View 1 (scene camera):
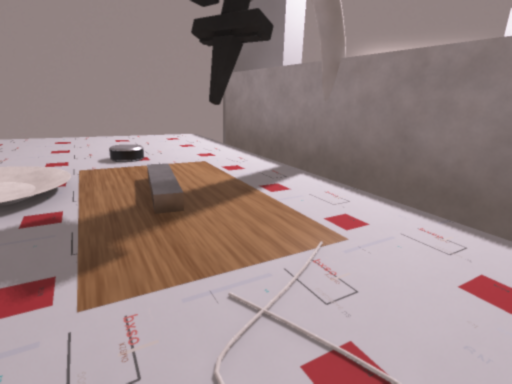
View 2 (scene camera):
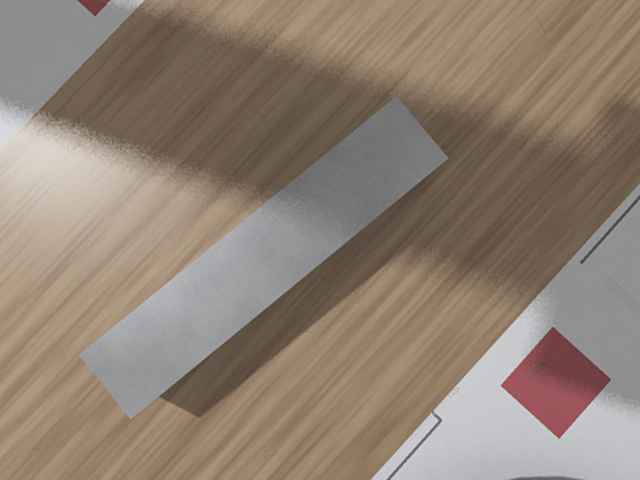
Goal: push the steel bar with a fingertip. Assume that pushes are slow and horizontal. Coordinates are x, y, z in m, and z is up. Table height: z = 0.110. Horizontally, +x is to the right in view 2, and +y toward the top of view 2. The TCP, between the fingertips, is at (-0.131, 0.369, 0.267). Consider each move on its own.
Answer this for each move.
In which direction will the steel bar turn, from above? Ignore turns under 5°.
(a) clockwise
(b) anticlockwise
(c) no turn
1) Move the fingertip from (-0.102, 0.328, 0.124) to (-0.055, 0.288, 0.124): a
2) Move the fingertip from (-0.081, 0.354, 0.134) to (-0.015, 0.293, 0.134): a
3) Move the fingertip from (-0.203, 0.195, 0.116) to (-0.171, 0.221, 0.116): c
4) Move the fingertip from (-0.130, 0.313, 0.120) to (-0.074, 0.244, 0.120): b
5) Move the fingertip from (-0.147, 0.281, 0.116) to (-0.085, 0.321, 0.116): c
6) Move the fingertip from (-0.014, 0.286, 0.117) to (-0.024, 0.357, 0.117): b
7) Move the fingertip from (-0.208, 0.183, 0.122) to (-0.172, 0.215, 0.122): c
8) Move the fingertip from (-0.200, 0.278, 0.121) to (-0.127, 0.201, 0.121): b
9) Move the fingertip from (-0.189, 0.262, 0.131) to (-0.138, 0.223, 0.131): b
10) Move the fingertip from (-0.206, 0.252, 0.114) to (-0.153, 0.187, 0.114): b
